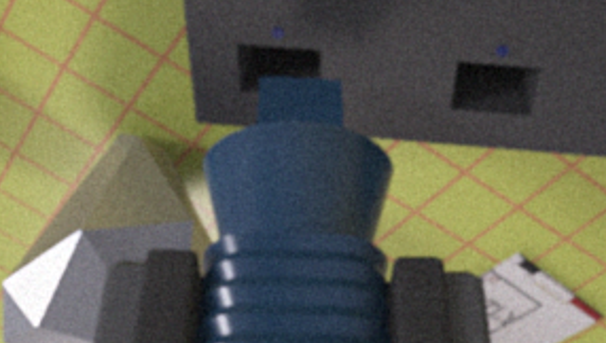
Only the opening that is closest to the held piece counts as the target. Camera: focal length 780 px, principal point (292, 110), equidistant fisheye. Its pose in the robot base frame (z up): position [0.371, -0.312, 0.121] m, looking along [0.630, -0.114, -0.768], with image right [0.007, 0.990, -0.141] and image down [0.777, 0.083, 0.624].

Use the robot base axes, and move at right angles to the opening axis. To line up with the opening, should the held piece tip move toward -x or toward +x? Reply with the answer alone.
+x

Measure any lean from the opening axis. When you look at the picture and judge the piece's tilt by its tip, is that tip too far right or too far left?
The tip is too far left.

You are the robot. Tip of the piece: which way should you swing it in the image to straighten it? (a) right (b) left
a

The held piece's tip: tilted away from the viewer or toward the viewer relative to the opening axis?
toward

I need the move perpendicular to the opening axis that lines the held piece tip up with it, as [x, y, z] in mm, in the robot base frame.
[1.4, -4.7, 0.0]

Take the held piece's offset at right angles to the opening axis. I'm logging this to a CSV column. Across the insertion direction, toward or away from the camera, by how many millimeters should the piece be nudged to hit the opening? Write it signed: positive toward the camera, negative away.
-2.3

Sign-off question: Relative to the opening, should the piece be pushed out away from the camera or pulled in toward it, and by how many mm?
Out away from the camera, 2.3 mm

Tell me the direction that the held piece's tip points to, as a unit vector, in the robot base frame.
[-0.11, -0.11, -0.99]

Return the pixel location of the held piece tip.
(300, 97)

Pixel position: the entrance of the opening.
(278, 71)

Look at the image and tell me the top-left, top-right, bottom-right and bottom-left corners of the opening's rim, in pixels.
(236, 43), (320, 49), (320, 98), (239, 92)

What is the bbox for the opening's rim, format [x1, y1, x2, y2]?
[236, 43, 320, 98]

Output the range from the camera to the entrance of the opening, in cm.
13.0 cm

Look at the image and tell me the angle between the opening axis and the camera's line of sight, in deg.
37

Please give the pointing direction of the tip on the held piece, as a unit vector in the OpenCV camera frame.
[0.03, -0.71, 0.70]

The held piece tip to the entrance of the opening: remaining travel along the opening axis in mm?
8.2 mm

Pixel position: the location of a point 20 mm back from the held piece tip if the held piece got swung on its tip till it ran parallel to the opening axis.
(281, 186)

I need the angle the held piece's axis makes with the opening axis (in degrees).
9
